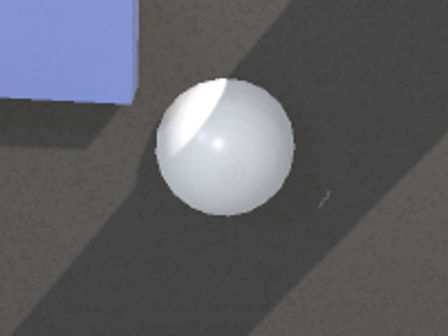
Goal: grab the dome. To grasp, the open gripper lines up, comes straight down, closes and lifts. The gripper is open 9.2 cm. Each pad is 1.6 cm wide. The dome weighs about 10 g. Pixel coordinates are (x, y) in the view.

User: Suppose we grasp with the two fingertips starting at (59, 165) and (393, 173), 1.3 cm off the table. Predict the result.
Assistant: It slips out of the fingers as they lift.
